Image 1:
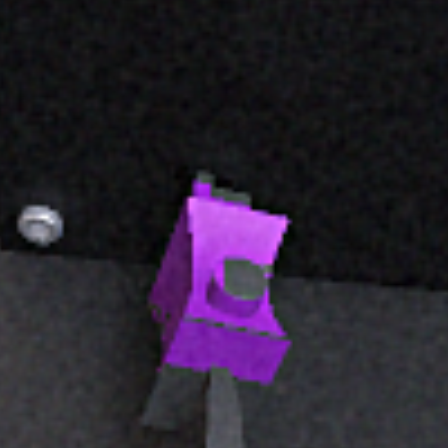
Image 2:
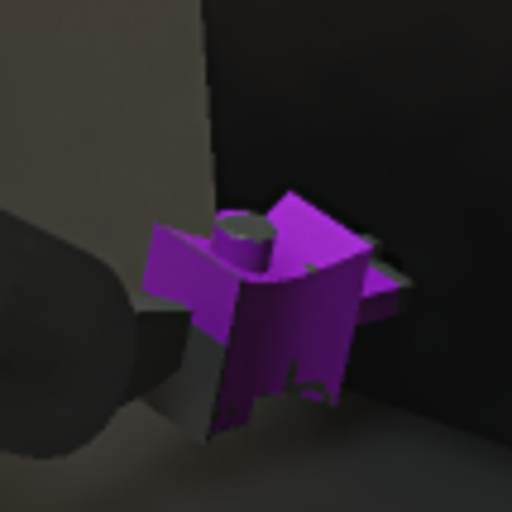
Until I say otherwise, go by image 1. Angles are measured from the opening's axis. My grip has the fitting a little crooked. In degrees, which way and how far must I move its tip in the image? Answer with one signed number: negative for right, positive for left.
-6°

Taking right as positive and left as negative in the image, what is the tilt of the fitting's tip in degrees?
-6°

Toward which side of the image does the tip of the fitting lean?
Left

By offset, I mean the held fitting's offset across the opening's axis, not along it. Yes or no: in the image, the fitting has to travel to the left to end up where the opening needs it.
Yes

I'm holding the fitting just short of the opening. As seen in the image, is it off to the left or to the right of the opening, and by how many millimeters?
To the right, 1.8 mm

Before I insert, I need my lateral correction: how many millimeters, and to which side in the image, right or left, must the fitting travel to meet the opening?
1.8 mm, left

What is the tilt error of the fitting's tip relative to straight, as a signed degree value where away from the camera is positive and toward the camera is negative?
+4°

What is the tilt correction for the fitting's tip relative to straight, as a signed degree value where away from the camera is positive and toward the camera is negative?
-4°

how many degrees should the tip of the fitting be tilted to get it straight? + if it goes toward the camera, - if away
+4°

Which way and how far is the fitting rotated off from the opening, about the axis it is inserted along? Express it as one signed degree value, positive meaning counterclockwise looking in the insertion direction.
-18°

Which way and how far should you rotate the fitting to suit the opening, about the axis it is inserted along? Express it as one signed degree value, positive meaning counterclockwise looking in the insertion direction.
+18°

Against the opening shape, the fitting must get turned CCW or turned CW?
CCW
